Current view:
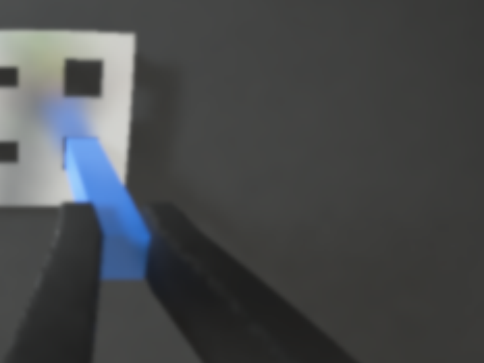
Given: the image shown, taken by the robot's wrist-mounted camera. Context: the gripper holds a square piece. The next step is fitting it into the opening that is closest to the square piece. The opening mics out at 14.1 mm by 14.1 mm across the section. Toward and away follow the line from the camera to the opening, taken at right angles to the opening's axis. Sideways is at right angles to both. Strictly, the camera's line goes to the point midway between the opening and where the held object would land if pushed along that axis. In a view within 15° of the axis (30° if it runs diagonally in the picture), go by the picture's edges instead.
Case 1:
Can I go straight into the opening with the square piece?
Yes. It's lined up and straight, so push it straight in.
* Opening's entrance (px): (80, 153)
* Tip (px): (81, 152)
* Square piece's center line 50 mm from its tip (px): (100, 200)
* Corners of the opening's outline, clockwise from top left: (63, 136), (98, 137), (96, 169), (62, 169)
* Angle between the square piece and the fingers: 0 degrees
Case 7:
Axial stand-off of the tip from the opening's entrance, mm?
Hard to tell at this size: about 0 to 9 mm. A closer look would help.
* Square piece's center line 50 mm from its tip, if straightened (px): (100, 200)
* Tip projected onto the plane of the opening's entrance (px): (80, 151)
